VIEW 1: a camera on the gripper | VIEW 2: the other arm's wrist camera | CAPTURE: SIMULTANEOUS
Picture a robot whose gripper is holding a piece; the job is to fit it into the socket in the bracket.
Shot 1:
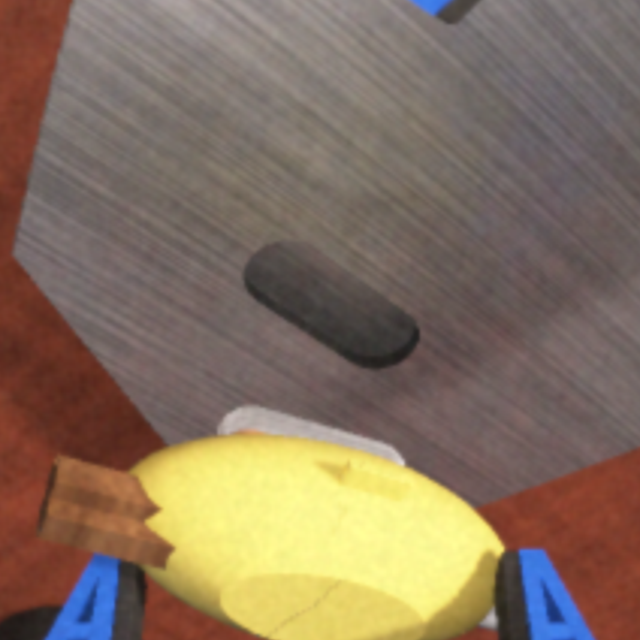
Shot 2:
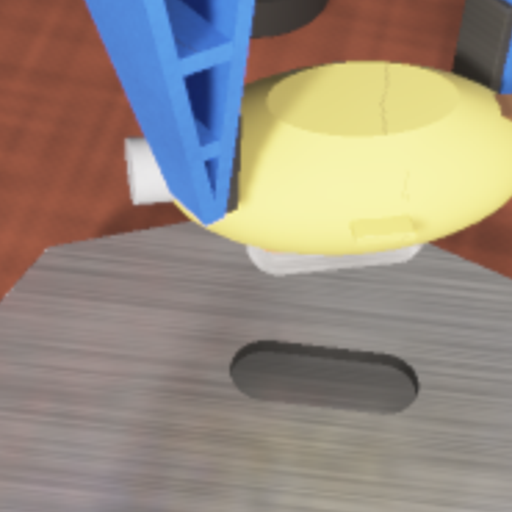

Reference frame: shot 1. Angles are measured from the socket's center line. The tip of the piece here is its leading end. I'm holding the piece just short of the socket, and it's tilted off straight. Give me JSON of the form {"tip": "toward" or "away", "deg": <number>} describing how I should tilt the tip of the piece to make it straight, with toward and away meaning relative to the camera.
{"tip": "toward", "deg": 1.8}
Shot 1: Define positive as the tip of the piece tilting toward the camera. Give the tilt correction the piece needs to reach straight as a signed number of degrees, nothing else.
1.8
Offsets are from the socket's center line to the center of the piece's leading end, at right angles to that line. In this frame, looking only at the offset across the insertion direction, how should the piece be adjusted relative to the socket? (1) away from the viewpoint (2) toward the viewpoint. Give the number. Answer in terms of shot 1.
2
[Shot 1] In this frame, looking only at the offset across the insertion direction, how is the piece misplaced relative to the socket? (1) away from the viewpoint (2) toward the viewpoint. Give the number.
1
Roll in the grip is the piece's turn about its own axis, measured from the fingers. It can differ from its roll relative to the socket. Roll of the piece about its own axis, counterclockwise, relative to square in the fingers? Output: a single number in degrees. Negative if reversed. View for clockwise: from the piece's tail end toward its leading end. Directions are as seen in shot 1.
-24.4
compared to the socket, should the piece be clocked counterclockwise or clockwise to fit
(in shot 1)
clockwise
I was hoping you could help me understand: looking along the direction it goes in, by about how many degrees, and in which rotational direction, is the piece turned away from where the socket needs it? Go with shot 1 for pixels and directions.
18.3° counterclockwise
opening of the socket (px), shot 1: [334, 308]
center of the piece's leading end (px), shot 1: [312, 445]
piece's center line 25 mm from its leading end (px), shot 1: [323, 595]
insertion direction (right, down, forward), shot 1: [-0.09, -0.72, 0.69]
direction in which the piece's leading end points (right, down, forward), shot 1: [-0.06, -0.70, 0.71]
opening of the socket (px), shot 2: [324, 376]
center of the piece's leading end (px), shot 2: [334, 248]
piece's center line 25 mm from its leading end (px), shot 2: [360, 116]
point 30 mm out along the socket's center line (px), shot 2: [342, 247]
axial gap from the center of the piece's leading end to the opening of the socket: 20.7 mm
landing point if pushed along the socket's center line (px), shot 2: [323, 335]
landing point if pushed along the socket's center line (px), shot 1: [300, 345]
